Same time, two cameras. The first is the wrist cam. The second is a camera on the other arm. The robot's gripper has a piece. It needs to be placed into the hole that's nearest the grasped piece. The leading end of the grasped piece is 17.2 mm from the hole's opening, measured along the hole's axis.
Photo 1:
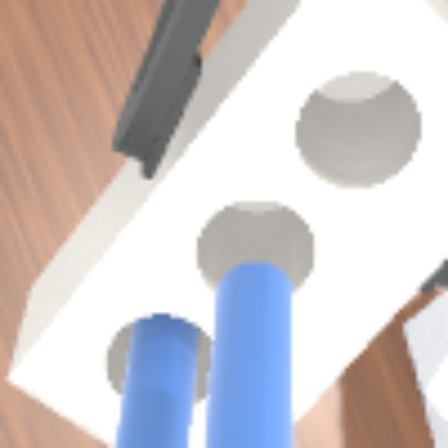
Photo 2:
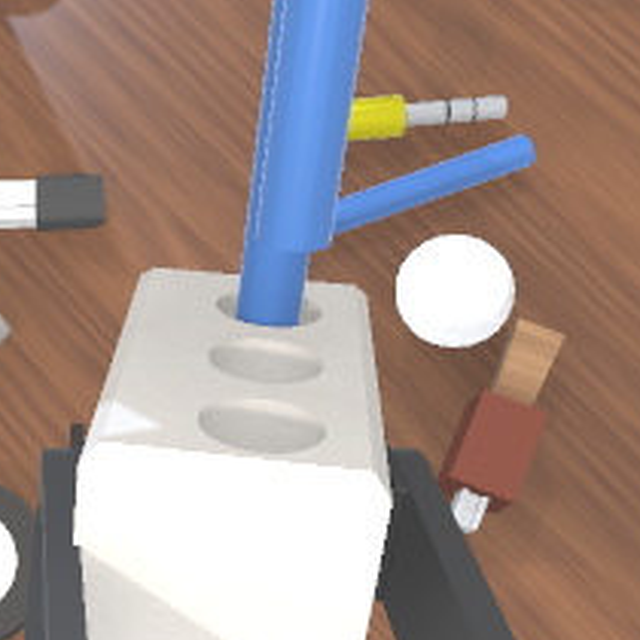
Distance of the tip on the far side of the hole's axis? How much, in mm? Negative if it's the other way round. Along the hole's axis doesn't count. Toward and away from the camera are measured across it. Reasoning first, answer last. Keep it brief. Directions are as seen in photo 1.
Photo 1: tip at [254, 296], hole at [255, 253]
Photo 2: tip at [292, 239], hole at [265, 360]
Let g be the gap along the axis, d the offset away from photo 1's camera, and s the offset to the right in photo 1
s ≈ 0.1 mm
In photo 1 it looks 5.1 mm out along the axis: 0.42 g + 0.91 d = 5.1
In photo 2 it looks 15.1 mm out along the axis: 0.93 g + 0.3 d - 0.23 s = 15.1
Solving: g = 17.0 mm, d = -2.2 mm
Answer: -2.2
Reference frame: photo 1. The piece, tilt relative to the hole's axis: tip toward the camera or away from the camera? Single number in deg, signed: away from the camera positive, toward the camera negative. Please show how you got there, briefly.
If it were straight, the piece would be seen about 26° from end-on
It's seen about 26° from end-on
Its rear end leans 26 - 26 = 0°
Answer: 0
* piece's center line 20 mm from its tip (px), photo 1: [251, 377]
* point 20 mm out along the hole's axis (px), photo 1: [252, 325]
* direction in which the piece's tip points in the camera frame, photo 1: [0.16, -0.57, 0.81]
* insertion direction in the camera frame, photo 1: [0.17, -0.57, 0.81]
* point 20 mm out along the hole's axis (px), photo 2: [285, 211]
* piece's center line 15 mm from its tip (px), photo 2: [309, 116]
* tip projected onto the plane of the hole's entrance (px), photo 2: [275, 367]
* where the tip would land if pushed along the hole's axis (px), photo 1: [257, 236]
